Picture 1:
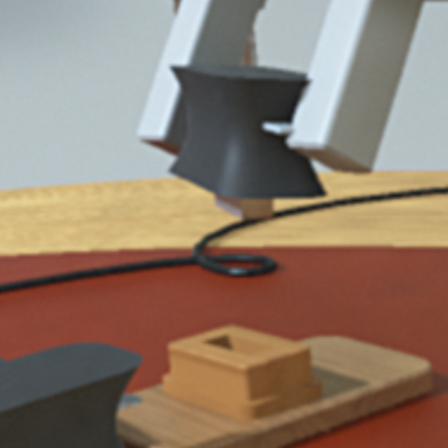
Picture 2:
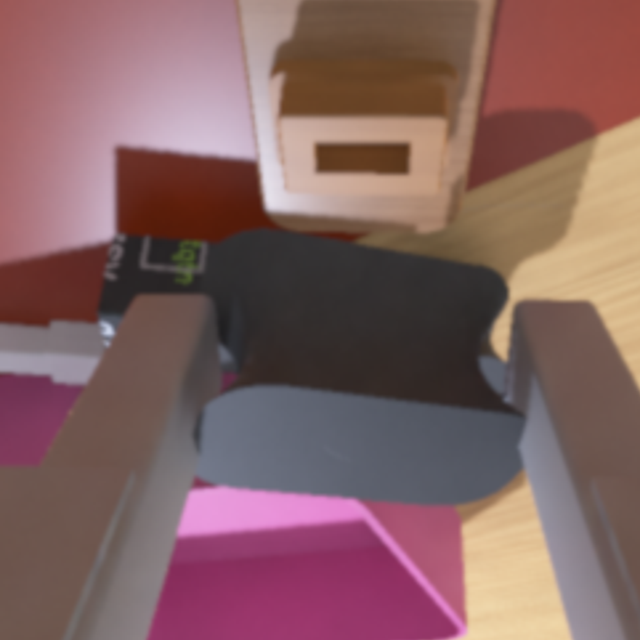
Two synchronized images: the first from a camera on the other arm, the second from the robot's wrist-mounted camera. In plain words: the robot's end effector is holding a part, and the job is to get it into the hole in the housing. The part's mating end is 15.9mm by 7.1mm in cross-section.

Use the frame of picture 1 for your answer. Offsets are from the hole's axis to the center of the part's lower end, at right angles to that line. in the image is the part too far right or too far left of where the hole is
too far right
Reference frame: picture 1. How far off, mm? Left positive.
-4 mm
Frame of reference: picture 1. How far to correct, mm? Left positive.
4 mm
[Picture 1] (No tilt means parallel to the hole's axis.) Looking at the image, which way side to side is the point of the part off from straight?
Left
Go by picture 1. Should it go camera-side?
Yes.
